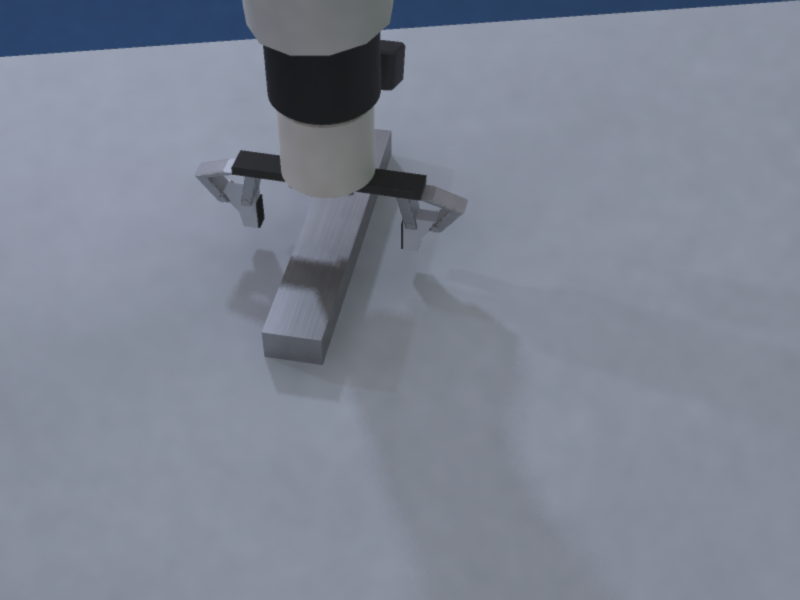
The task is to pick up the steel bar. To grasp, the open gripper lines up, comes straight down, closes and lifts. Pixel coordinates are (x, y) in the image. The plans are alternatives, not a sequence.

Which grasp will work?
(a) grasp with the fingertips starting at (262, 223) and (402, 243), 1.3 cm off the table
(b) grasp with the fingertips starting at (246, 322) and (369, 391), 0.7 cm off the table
(a)

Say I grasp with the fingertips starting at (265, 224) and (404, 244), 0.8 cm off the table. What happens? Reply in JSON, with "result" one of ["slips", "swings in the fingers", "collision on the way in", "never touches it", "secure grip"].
{"result": "secure grip"}
